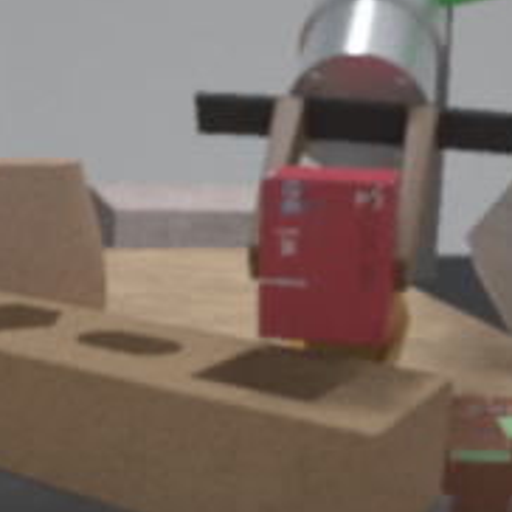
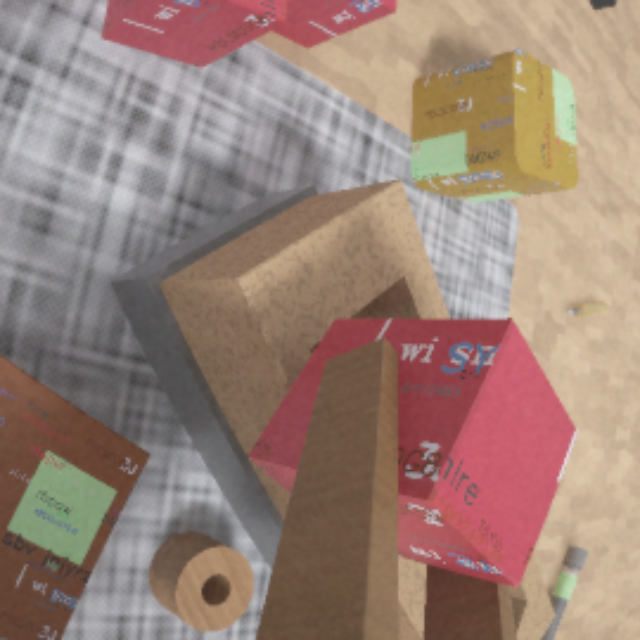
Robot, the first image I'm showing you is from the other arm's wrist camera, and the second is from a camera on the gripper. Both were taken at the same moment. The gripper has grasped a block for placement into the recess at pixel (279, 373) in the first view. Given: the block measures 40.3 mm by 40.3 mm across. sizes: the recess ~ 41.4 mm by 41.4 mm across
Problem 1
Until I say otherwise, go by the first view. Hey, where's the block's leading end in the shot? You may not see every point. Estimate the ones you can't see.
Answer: (328, 326)
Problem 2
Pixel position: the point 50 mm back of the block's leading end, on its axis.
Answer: (333, 175)
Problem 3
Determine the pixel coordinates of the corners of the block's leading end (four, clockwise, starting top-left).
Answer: (279, 309), (389, 316), (383, 346), (259, 338)
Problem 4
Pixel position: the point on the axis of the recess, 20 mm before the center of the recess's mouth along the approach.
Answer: (282, 309)
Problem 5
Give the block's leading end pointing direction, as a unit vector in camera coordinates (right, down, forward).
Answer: [-0.03, 0.97, 0.26]
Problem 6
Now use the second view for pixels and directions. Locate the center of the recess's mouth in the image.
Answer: (386, 373)
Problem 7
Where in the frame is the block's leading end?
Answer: (338, 433)
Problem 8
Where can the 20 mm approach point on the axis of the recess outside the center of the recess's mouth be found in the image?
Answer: (441, 377)
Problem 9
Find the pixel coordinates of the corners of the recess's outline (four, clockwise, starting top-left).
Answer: (309, 349), (404, 275), (447, 391), (367, 474)
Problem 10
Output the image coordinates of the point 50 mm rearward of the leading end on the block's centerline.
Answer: (515, 460)
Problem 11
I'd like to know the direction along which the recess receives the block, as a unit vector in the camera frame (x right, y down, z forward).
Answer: [-0.77, 0.06, 0.64]
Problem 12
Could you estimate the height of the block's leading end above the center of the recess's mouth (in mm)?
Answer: 9.2 mm
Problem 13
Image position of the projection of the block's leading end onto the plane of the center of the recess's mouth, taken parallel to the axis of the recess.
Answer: (314, 428)
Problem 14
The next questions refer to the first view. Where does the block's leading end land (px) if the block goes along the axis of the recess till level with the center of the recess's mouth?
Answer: (326, 353)
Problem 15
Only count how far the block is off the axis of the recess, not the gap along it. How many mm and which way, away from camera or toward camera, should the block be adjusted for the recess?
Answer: 25.8 mm toward the camera.
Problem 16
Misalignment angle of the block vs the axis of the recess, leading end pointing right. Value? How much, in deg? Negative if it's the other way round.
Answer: 1
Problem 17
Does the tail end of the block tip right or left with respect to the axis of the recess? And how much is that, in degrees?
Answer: left, 1°
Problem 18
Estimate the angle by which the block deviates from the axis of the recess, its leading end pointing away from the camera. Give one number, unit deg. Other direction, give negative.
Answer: 1
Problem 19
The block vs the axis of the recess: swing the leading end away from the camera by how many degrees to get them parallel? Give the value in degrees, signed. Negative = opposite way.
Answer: -1
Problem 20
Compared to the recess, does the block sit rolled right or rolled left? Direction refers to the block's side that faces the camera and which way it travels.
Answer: right
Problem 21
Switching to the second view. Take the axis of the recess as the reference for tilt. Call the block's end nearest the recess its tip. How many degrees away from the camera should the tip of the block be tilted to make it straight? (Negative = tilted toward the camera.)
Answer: 2°
